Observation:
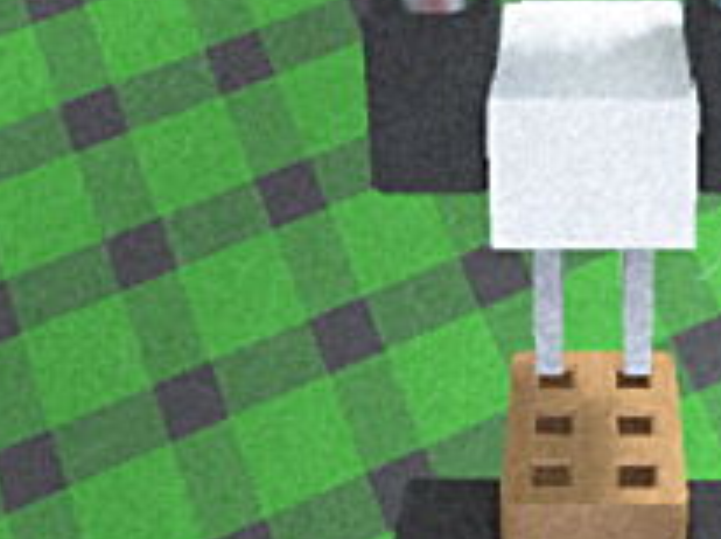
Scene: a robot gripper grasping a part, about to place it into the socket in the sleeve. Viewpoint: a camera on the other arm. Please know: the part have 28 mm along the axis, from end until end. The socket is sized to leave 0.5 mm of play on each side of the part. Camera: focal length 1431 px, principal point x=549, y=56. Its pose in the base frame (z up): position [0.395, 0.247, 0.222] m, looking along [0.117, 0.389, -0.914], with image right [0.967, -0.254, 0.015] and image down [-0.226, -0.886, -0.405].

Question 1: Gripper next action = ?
It's lined up and straight, so slide it straight in.
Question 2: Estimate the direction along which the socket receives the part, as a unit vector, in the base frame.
[-0.16, -0.69, -0.70]
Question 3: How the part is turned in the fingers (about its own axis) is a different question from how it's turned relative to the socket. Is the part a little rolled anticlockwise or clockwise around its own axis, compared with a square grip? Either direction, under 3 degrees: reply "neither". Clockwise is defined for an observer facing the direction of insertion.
neither
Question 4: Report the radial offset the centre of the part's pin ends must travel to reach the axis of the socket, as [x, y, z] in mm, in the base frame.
[0.0, 0.0, 0.0]
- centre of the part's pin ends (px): x=593, y=320
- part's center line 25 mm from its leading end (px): x=592, y=77
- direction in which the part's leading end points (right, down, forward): [0.01, 0.93, 0.36]
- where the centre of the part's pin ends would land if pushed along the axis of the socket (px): x=593, y=421
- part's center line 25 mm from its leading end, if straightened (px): x=592, y=77
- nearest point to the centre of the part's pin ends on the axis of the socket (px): x=593, y=320
